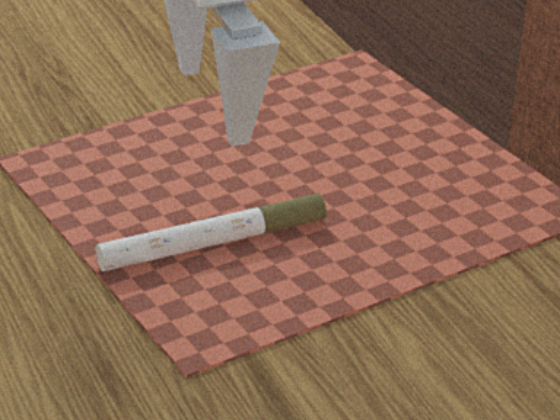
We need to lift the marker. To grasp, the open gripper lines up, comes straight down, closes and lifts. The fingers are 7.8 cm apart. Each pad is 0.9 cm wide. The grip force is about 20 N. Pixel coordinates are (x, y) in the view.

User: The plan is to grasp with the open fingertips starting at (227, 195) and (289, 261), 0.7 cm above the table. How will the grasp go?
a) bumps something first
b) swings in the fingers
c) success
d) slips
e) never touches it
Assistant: c
